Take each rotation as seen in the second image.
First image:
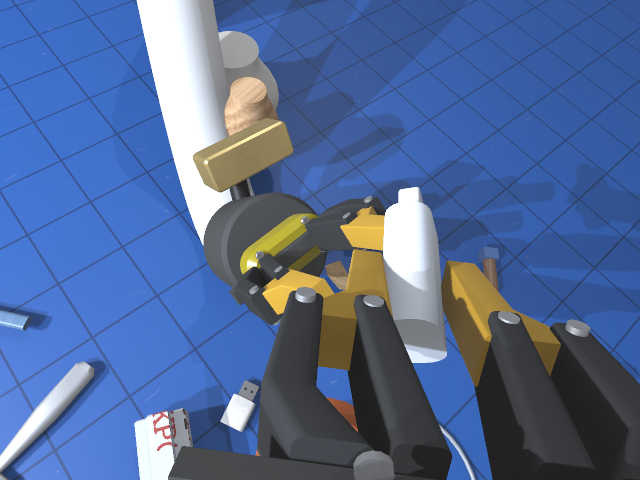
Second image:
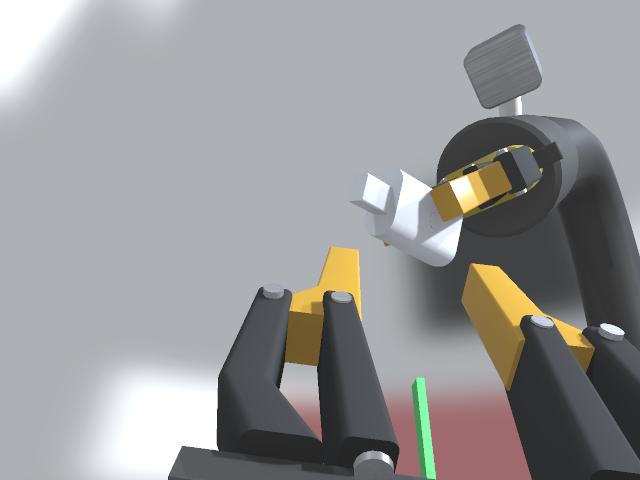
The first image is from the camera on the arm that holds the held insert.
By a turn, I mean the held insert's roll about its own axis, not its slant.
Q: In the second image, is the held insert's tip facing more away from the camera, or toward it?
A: Toward

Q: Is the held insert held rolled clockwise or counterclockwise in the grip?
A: Clockwise
